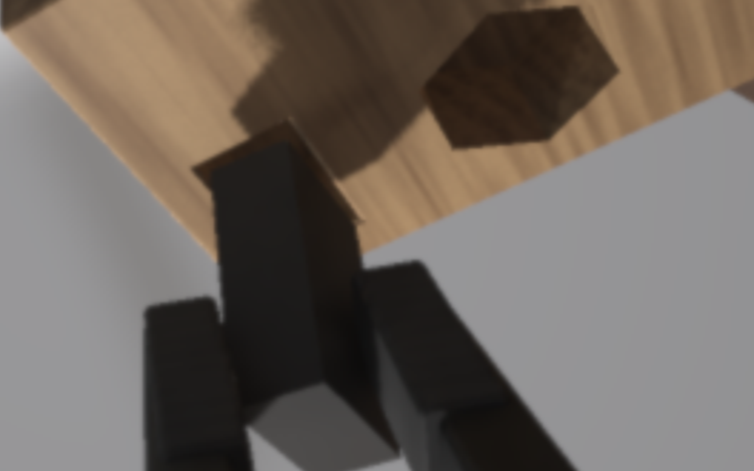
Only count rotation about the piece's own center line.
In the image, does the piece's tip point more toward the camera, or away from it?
Away
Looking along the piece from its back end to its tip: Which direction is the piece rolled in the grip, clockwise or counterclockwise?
Counterclockwise
